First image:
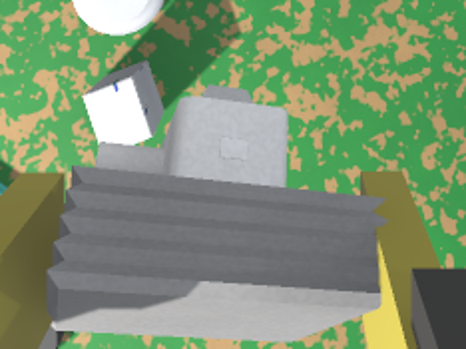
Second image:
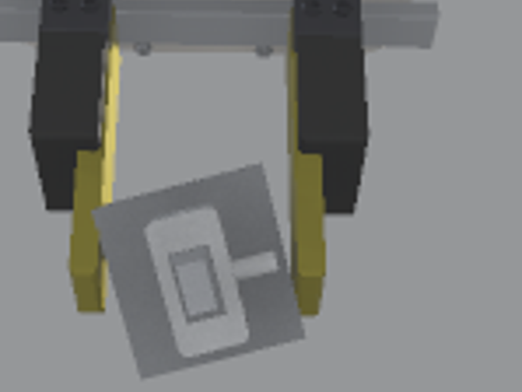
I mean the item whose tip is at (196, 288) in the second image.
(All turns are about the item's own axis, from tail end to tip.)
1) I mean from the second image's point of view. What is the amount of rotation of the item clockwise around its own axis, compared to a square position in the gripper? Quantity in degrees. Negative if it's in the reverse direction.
-15
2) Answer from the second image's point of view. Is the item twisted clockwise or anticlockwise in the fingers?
Anticlockwise
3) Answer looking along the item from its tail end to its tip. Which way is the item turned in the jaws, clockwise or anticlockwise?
Clockwise
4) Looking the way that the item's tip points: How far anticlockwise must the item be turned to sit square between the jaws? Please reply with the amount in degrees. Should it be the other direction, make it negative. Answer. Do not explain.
+15
